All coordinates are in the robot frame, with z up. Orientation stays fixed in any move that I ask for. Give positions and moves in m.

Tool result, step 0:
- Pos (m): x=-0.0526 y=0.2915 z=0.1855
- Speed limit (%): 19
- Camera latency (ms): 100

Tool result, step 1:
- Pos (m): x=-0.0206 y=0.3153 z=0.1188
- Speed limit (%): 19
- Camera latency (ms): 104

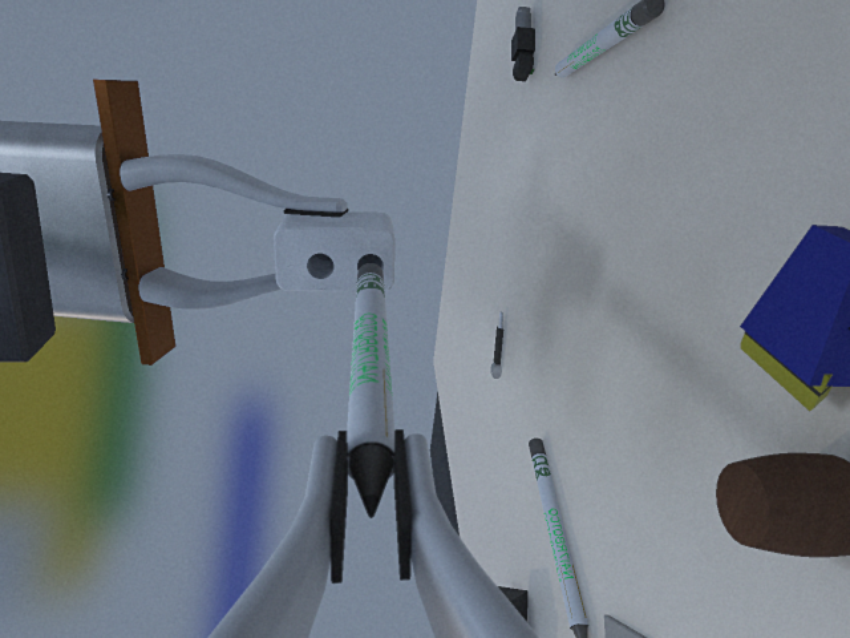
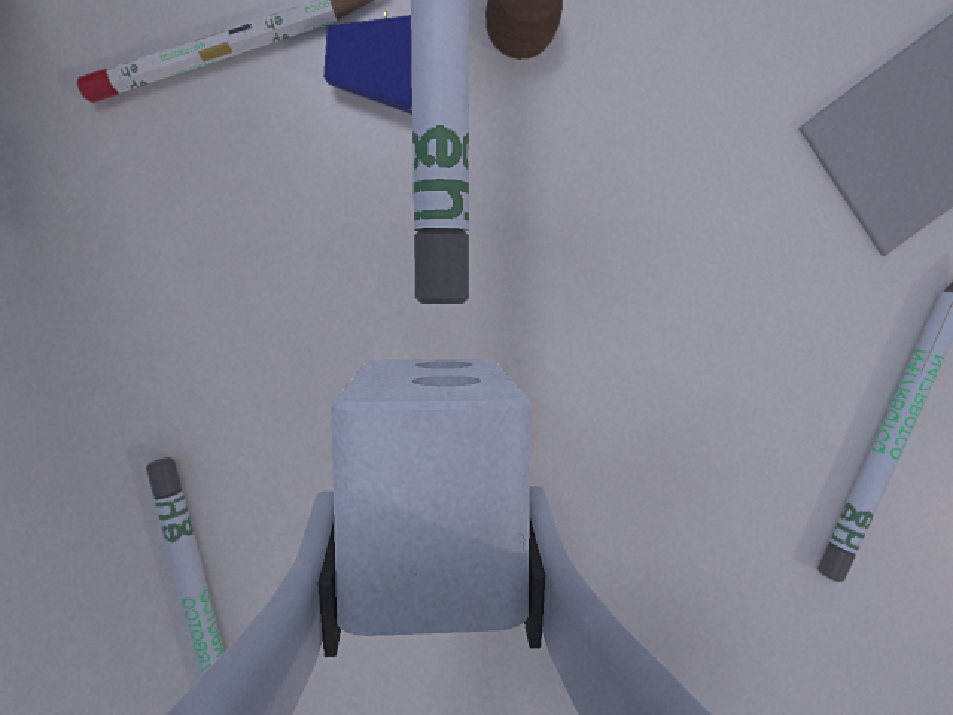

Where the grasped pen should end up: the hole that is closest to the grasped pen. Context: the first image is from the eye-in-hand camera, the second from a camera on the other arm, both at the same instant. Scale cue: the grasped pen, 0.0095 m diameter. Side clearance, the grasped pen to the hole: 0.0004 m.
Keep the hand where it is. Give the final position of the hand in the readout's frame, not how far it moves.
x=-0.0206 y=0.3153 z=0.1188
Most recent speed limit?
19%
